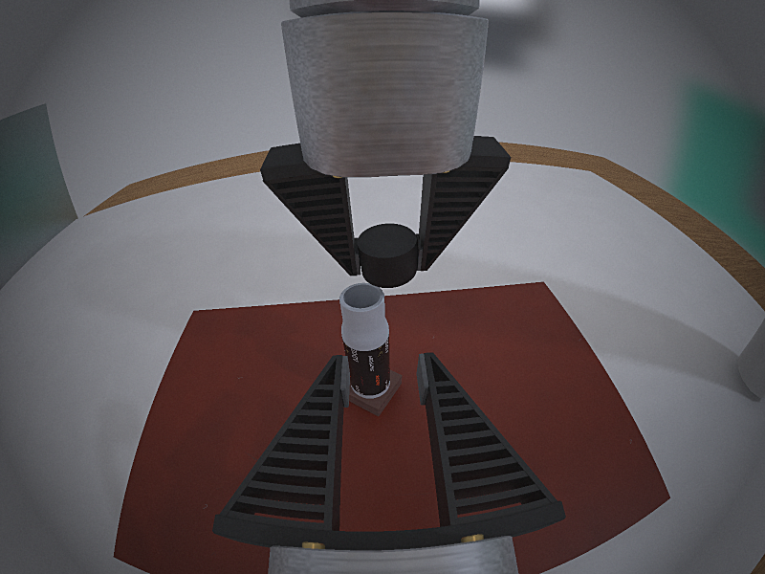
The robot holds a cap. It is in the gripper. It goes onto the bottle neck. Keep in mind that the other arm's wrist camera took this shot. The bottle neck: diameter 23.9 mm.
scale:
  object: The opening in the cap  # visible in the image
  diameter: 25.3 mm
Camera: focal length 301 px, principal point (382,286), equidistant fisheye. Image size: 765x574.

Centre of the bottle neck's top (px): (361,295)
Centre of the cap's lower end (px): (389,269)
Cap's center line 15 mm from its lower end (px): (387,245)
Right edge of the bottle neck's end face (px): (383,294)
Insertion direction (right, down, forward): [0.03, 0.79, 0.61]
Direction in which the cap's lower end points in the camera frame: [0.08, 0.71, 0.70]
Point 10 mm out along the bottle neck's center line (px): (360,280)
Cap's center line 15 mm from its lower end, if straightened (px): (388,243)
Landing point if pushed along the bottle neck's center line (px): (389,288)
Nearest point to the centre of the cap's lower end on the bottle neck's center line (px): (360,276)

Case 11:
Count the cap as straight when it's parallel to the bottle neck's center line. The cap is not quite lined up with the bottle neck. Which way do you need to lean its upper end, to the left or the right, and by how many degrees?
To the right, 3°

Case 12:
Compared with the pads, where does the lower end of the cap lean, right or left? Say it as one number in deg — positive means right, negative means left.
3

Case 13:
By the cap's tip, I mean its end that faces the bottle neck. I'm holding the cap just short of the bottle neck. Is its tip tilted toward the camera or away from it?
Away from the camera.

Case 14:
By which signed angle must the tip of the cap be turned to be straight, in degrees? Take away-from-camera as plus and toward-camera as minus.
-6°

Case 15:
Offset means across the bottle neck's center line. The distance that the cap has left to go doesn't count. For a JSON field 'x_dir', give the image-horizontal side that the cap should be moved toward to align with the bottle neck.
left

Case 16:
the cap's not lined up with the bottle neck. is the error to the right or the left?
to the right

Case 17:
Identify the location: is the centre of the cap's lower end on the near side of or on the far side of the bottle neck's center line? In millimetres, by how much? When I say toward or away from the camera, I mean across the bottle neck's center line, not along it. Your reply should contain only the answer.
Far side, 5 mm

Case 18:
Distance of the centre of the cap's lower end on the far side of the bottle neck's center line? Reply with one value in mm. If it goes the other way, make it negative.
5
